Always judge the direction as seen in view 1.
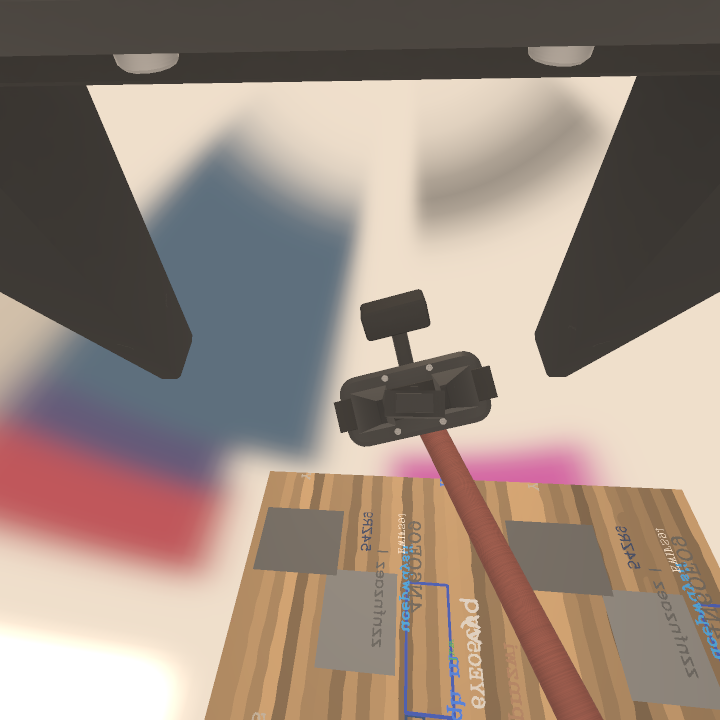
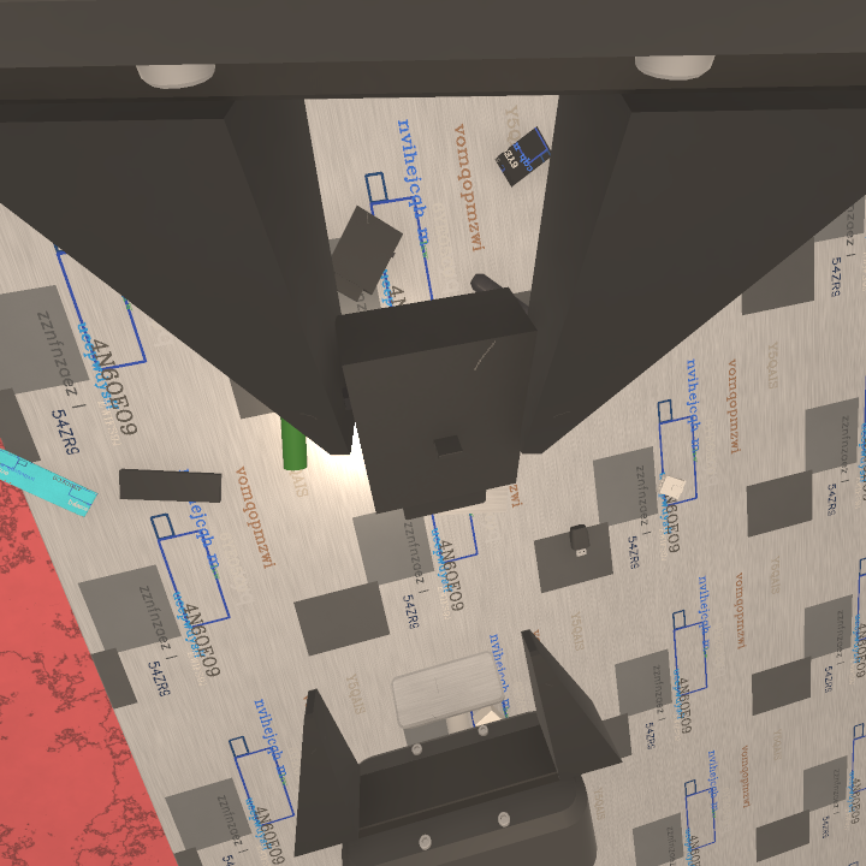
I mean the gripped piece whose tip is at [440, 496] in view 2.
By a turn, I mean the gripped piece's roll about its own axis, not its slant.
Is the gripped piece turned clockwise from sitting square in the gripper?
yes
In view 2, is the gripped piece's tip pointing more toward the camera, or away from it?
away
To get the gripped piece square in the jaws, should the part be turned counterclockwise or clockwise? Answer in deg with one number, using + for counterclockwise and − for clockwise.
+14
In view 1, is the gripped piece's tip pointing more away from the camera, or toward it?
toward
